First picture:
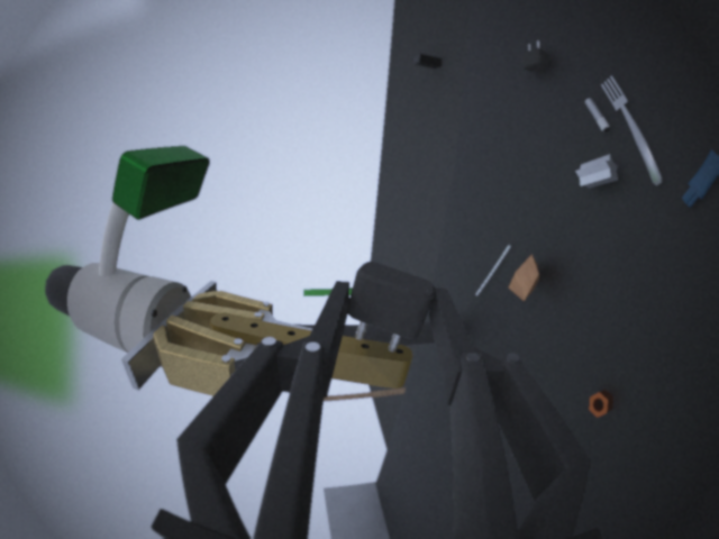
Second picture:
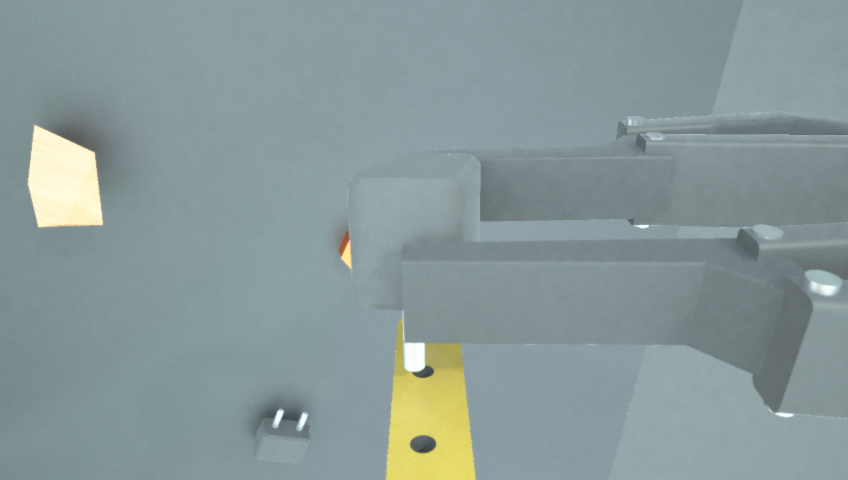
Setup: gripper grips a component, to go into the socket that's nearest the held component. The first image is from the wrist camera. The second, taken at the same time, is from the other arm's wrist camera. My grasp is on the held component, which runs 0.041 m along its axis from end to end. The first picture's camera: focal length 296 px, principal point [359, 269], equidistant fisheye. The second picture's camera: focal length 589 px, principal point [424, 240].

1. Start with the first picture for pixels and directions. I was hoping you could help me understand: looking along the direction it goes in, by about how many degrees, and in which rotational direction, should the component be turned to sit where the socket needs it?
11° counterclockwise

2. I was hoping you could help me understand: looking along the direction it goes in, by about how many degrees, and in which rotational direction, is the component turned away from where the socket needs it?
11° clockwise

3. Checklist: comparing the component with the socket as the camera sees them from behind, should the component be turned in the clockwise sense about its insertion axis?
No

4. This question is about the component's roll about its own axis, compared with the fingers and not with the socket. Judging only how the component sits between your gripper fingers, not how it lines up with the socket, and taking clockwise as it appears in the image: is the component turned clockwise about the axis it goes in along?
Yes

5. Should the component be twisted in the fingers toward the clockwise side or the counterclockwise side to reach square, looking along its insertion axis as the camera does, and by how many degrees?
the counterclockwise side, 11 degrees

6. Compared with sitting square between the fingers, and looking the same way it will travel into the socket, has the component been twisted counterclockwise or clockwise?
clockwise

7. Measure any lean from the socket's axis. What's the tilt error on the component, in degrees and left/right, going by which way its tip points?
6° left

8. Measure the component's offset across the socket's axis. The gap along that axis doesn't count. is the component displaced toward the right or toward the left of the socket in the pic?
toward the left
